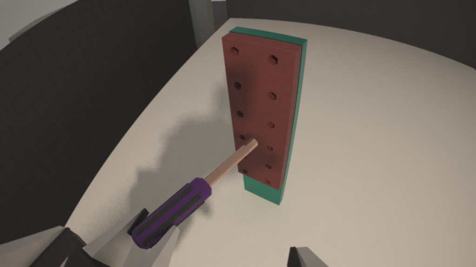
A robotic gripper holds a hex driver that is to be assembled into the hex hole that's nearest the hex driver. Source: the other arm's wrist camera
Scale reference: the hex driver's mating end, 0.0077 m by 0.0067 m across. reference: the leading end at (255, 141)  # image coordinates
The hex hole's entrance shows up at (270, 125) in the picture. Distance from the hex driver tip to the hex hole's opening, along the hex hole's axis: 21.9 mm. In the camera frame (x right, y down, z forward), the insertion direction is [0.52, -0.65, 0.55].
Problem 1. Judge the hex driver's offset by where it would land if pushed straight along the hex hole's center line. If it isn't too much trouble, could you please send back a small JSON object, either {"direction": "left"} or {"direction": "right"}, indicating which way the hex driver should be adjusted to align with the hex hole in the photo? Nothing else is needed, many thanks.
{"direction": "right"}
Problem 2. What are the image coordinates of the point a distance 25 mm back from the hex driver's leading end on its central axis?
(232, 161)
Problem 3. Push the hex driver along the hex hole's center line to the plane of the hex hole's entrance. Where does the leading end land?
(267, 123)
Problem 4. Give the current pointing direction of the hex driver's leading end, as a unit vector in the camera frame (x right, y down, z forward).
[0.71, -0.60, 0.38]
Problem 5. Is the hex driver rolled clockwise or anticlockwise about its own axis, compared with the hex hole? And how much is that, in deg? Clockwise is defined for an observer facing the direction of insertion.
Unclear from this view: somewhere between 7° clockwise and 32° anticlockwise. A closer look or another angle would help.
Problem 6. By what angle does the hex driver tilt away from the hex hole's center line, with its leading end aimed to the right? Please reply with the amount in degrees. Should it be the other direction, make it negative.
12
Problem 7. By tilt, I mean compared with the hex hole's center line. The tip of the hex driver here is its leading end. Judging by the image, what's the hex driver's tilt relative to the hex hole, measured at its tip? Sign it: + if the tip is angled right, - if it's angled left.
12°
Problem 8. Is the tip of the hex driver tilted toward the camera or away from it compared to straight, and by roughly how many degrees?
Toward the camera, 10°
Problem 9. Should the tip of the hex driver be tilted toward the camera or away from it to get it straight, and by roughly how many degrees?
Away from the camera, 10°
